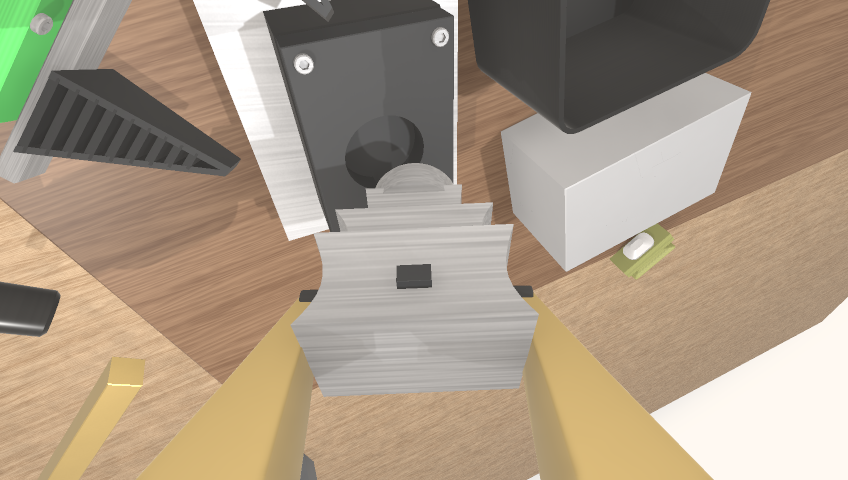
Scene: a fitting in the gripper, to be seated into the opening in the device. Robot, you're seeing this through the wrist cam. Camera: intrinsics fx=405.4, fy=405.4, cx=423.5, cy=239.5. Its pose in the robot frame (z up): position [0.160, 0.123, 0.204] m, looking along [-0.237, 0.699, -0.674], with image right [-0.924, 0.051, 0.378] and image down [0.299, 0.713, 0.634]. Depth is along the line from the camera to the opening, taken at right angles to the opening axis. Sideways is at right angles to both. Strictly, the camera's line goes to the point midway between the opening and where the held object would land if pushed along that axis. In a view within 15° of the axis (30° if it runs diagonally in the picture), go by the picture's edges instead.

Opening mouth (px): (385, 154)
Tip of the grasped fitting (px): (415, 196)
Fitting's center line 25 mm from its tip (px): (416, 240)
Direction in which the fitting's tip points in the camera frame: [-0.03, -0.69, 0.72]
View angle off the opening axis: 35°
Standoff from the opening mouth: 0.0153 m
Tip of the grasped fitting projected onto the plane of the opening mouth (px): (401, 175)
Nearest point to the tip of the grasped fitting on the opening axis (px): (398, 175)
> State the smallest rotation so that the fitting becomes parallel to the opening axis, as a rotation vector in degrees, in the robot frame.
[0, -21, 0]
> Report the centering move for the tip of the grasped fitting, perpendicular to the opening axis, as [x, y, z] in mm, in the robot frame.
[5.7, -11.6, 0.0]
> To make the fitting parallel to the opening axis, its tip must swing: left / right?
Left
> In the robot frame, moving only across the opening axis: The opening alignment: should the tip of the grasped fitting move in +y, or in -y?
-y
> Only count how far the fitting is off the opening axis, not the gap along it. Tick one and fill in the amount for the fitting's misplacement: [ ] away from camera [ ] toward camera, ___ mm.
Away from camera, 12.9 mm
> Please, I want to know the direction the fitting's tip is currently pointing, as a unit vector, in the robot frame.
[-0.35, 0.01, -0.94]
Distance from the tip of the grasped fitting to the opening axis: 0.0129 m
